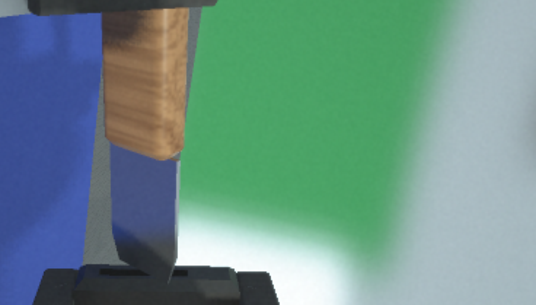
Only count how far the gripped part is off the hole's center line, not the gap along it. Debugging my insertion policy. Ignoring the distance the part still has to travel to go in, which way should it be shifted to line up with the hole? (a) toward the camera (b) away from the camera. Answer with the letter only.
b

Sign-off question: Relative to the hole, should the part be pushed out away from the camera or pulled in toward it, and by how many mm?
Out away from the camera, 2.0 mm

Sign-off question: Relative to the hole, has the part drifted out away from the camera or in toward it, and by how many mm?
In toward the camera, 2.0 mm

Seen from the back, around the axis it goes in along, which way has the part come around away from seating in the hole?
Clockwise

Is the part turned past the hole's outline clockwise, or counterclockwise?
clockwise
